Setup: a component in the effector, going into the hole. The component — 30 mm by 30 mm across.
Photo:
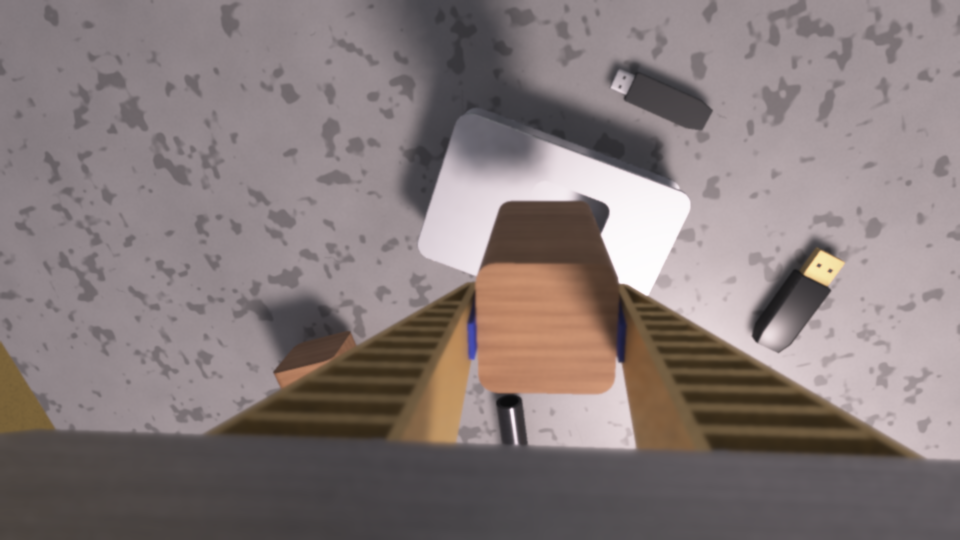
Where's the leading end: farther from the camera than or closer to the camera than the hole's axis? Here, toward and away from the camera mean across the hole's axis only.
closer
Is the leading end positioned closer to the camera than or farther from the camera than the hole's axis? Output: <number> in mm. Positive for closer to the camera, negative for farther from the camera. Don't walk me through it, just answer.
+5.6
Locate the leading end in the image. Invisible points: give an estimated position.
(544,245)
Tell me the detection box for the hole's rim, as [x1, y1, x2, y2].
[509, 177, 614, 277]
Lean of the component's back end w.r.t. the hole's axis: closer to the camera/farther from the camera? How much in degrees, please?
closer, 3.0 degrees
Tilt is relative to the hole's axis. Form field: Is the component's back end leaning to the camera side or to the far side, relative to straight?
The back end leans 3.0° to the camera side.
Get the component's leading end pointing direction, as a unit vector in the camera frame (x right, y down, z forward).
[0.08, -0.30, 0.95]
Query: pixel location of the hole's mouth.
(560,228)
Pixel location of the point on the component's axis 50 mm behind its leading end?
(545,296)
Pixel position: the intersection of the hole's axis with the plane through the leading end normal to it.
(562,261)
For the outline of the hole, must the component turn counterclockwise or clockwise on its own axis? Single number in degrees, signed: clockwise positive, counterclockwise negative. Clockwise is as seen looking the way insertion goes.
+20.8
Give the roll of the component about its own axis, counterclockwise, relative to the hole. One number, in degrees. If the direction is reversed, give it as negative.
+20.8
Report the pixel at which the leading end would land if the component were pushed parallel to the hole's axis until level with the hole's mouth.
(544,215)
